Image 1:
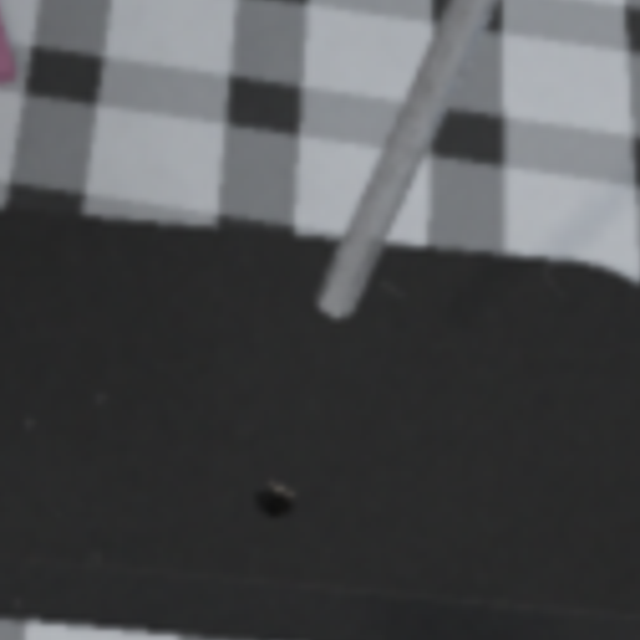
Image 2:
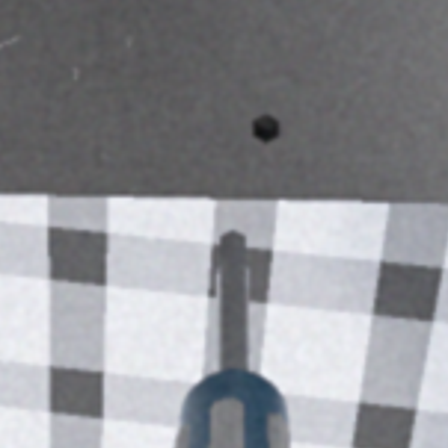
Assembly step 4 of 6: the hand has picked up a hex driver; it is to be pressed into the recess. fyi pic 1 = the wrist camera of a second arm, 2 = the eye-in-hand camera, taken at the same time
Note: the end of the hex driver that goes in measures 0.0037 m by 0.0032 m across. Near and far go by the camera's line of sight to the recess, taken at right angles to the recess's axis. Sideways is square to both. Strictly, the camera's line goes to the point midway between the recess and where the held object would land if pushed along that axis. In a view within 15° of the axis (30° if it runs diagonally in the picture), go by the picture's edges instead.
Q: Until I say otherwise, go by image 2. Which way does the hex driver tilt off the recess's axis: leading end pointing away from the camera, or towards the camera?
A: Away

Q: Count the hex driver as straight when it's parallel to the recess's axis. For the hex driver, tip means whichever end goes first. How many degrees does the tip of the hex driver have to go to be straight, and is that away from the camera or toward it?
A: 7°, toward the camera

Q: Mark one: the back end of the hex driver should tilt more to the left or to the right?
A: left

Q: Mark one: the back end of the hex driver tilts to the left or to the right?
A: right

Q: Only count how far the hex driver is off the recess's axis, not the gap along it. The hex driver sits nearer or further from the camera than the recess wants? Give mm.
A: Further, 1.8 mm.
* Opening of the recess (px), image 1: (273,501)
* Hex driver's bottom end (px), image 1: (333,306)
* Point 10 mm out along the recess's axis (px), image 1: (294,440)
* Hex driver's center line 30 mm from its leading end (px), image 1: (452,47)
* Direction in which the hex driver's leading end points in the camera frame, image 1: [-0.17, 0.65, 0.74]
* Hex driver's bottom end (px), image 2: (232,242)
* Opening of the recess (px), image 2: (265,128)
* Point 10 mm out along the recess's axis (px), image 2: (258,158)
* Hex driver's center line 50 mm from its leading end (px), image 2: (234,437)
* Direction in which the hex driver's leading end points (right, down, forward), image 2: [0.07, -0.55, 0.83]
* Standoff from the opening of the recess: 31.3 mm
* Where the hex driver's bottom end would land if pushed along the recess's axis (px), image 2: (258,139)
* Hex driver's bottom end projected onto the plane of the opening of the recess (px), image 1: (265,512)

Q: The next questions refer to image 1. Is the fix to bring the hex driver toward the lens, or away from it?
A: Away from the lens, 1.8 mm.
